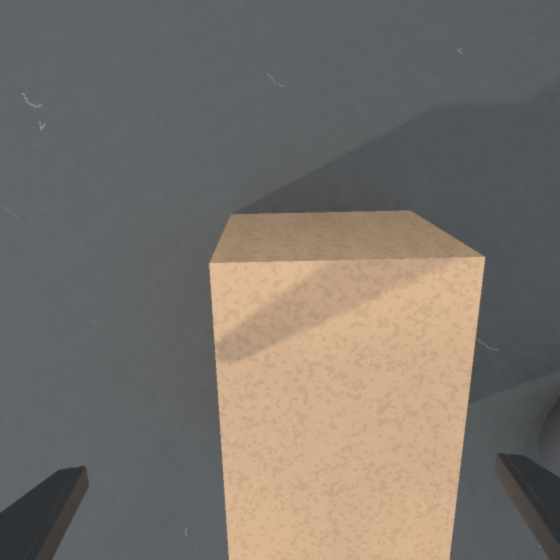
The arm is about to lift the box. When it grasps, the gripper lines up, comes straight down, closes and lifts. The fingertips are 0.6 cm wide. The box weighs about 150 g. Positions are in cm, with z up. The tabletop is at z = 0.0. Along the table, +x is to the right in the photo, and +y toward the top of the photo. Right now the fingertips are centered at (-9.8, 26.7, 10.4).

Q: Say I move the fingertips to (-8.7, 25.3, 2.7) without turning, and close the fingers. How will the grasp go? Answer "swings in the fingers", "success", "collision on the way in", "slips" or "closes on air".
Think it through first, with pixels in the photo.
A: Open fingertips: (187, 370) and (430, 363)
Their height above the table: 2.7 cm
Way in: clear.
The fingers overlap it by 4.7 cm from their tips.
Width at the pads: 7.4 cm
Once gripped, the pads press on it head-on.
Weight: about 150 g
Center of mass: (329, 371), 0.5 cm horizontally from the middle of where it's gripped
The pads can hold that.
Answer: success
